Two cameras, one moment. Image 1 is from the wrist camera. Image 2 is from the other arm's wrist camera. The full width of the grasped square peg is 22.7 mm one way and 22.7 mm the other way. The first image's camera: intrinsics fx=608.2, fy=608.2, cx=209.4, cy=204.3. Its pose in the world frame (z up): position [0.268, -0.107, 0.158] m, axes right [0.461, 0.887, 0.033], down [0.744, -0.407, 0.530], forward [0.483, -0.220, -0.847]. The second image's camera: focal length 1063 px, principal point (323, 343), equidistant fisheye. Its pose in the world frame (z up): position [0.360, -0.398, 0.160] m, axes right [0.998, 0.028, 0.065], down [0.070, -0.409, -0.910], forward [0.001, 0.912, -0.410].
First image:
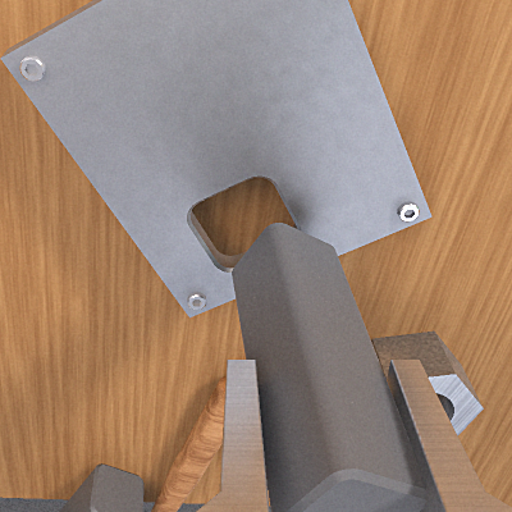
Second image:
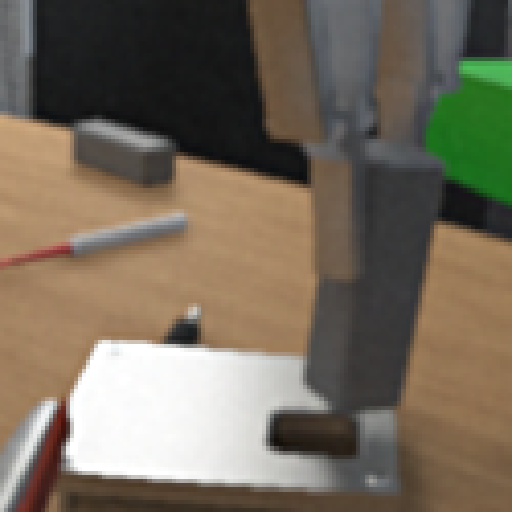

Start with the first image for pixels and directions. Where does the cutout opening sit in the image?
(245, 226)
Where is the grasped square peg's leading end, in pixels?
(282, 260)
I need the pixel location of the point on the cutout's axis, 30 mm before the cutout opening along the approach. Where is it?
(255, 297)
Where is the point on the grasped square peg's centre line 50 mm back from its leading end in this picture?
(326, 418)
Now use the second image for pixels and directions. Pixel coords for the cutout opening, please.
(315, 431)
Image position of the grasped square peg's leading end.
(350, 395)
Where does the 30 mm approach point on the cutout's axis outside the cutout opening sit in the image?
(322, 333)
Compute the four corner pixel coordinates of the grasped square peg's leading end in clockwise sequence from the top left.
(302, 382), (362, 375), (400, 407), (338, 416)
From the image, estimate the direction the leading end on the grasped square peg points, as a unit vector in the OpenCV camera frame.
[-0.14, 0.91, 0.39]
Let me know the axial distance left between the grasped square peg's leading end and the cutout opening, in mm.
9.1 mm
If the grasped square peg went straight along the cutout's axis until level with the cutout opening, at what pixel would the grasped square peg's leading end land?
(348, 423)
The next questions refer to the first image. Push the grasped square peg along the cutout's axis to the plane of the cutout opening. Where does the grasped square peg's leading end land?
(278, 241)
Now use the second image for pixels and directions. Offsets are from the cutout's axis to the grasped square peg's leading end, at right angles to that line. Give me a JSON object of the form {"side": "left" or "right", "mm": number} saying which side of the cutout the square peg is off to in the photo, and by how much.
{"side": "right", "mm": 9.0}
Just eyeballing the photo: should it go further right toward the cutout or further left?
It should go further left.
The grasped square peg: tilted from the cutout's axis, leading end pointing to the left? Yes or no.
yes
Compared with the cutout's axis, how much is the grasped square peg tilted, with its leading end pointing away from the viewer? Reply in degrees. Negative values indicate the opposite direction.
-1
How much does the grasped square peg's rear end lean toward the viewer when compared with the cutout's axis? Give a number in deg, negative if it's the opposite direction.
-1
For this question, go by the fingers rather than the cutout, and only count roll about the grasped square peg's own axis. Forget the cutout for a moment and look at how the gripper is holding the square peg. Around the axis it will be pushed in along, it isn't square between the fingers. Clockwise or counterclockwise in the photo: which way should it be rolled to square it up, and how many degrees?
counterclockwise, 31 degrees
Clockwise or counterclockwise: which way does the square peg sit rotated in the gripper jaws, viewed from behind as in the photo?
Clockwise
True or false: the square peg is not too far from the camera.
False
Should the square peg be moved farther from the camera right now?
No
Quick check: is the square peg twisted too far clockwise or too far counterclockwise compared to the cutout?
counterclockwise
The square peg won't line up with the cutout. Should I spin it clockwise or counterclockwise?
Spin it 31° clockwise.
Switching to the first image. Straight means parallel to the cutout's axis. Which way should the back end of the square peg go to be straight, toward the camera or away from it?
Toward the camera, by 4°.
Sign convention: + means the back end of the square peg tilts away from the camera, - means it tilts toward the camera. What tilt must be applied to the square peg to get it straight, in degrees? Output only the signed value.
-4
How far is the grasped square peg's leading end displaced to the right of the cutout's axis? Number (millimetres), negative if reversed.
+8.6
